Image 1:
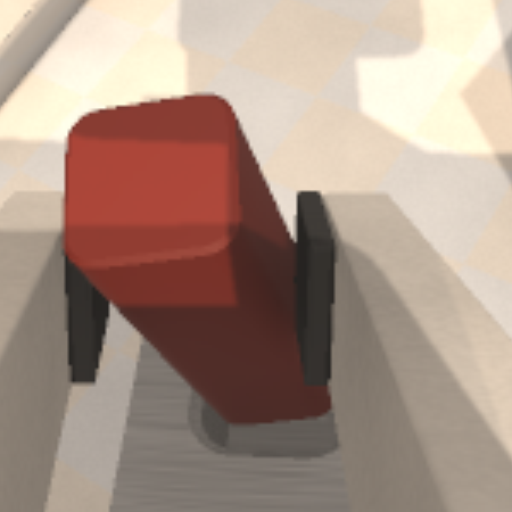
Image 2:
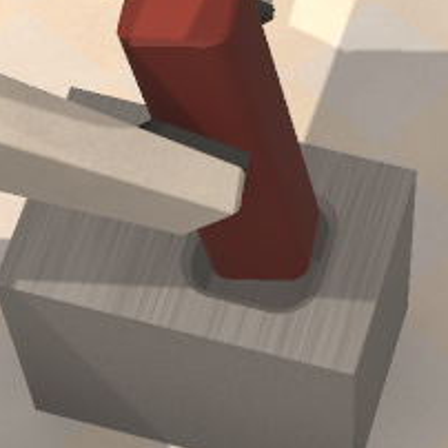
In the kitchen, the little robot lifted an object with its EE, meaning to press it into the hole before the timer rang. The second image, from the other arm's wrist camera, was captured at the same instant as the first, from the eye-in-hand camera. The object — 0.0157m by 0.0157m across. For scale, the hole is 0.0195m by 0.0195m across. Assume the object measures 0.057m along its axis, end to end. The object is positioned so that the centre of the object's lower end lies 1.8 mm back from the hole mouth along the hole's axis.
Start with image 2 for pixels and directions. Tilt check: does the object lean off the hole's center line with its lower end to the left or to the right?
right
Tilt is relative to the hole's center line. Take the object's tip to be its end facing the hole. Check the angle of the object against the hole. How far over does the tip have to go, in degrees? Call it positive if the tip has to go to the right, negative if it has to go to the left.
-9.1°
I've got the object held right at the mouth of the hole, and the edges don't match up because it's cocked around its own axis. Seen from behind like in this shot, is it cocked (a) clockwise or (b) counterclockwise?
b
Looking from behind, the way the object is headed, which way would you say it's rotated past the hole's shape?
Counterclockwise.
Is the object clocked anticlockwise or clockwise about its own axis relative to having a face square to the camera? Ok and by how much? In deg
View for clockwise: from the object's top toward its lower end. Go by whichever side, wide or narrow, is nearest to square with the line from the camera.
clockwise, 25.7°
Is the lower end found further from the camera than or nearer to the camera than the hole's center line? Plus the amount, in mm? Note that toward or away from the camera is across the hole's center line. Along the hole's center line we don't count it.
nearer, 0.4 mm
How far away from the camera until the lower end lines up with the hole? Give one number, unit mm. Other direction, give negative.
0.4
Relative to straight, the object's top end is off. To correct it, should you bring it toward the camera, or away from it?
toward
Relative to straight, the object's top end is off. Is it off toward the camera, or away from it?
away
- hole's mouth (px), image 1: (276, 379)
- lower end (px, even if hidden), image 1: (275, 366)
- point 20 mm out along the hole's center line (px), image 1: (253, 304)
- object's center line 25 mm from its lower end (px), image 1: (232, 303)
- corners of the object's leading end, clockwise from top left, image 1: (219, 321), (325, 308), (334, 412), (223, 424)
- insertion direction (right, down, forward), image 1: [0.16, 0.71, 0.69]
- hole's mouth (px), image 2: (259, 243)
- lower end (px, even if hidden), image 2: (266, 239)
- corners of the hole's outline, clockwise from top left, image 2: (218, 176), (336, 205), (302, 311), (181, 281)
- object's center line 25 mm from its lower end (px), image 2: (232, 143)
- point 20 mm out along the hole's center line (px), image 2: (254, 177)
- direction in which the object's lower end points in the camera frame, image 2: [0.16, 0.48, 0.86]
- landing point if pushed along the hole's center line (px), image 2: (266, 245)
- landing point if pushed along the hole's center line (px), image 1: (277, 372)
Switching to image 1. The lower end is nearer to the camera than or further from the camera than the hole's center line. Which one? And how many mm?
further, 1.1 mm
